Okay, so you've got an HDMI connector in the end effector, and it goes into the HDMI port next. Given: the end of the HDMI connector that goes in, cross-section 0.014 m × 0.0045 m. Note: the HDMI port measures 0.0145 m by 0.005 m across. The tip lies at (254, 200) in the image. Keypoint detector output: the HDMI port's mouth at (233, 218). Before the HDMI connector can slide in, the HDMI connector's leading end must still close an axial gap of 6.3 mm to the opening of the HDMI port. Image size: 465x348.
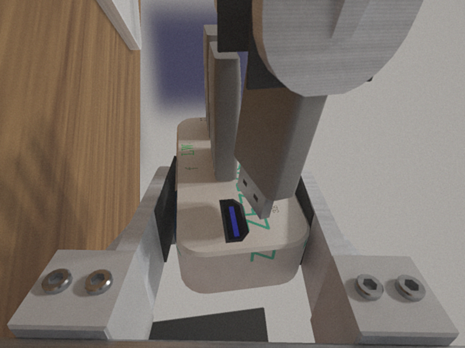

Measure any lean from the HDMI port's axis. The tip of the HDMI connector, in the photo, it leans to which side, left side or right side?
left
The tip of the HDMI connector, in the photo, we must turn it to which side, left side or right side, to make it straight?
right
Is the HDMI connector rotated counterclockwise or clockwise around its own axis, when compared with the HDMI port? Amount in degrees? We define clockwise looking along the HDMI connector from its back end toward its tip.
15° counterclockwise
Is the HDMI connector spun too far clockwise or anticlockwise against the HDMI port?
anticlockwise
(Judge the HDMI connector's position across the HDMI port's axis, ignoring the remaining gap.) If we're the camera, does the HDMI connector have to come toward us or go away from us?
toward us
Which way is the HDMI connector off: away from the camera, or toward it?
away
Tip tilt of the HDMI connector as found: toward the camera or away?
As found, the tip is tilted 2° toward the camera.
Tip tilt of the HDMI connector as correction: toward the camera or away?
As correction, the tip should be tilted 2° away from the camera.
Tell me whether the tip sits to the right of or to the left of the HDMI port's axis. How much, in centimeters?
0.54 cm right
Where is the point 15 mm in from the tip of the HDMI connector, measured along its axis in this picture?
(265, 154)
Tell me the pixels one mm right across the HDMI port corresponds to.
3.5
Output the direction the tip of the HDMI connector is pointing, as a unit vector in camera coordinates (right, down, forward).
[-0.12, 0.80, 0.59]
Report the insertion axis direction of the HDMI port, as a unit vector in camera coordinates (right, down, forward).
[-0.03, 0.78, 0.62]
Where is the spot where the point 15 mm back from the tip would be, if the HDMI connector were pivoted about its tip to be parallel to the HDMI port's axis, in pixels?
(259, 155)
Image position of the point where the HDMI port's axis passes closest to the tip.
(234, 202)
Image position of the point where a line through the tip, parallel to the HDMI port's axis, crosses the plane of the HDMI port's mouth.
(253, 216)
